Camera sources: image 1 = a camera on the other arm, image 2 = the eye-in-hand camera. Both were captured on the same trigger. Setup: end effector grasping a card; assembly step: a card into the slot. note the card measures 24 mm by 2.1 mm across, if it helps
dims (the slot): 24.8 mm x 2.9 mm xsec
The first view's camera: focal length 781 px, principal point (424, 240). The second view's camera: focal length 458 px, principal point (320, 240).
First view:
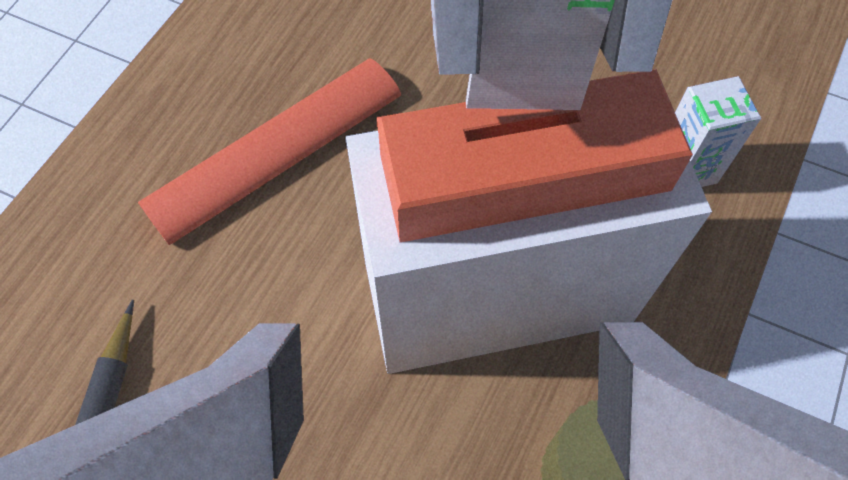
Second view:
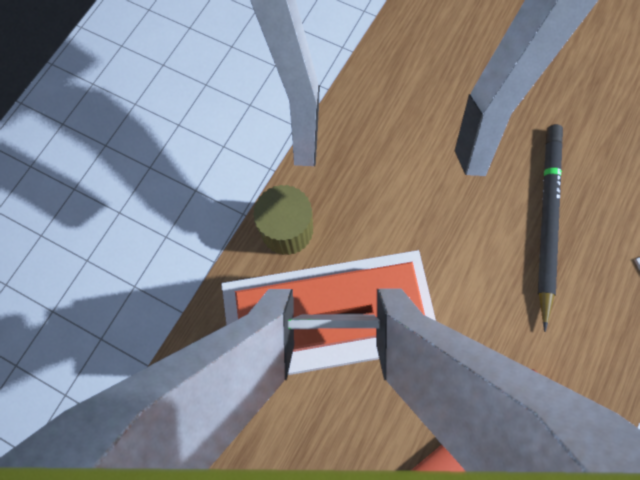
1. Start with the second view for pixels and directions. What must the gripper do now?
Tilt the card's tail end 4° right and 10° up in the image, pivoting on its leading end. Twist it 10° counterclockwise, as seen from its tail end. Move the card 1.7 mm up in the image. Then guide it straight in.
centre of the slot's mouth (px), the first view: (522, 125)
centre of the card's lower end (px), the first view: (523, 106)
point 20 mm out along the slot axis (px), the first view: (534, 65)
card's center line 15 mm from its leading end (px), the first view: (535, 50)
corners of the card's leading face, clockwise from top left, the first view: (465, 101), (578, 103), (580, 110), (466, 109)
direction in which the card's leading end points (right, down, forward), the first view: [-0.06, 0.58, 0.81]
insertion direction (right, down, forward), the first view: [0.00, 0.44, 0.90]
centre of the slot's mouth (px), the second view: (336, 314)
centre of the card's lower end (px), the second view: (337, 317)
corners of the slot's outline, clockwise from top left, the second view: (300, 316), (371, 304), (372, 312), (301, 324)
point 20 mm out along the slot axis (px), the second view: (338, 306)
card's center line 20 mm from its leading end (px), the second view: (335, 321)
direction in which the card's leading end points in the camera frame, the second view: [0.07, 0.11, 0.99]
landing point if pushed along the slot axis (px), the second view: (337, 319)
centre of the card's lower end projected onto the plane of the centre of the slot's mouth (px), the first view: (520, 119)

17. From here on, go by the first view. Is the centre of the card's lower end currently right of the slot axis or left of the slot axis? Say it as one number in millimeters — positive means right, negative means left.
-0.7
